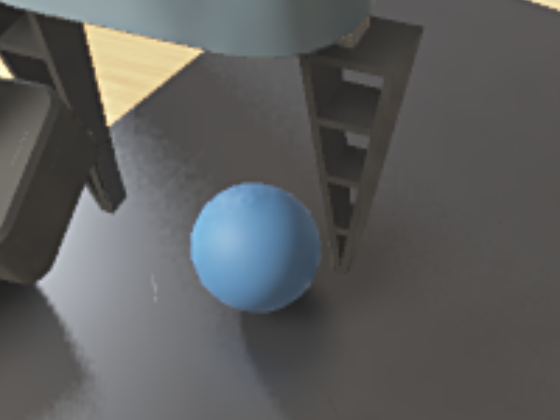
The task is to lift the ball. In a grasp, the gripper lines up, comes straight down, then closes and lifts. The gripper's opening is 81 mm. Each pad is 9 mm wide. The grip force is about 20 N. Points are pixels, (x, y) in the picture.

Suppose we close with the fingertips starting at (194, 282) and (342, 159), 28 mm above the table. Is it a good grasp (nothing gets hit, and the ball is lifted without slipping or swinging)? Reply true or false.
true
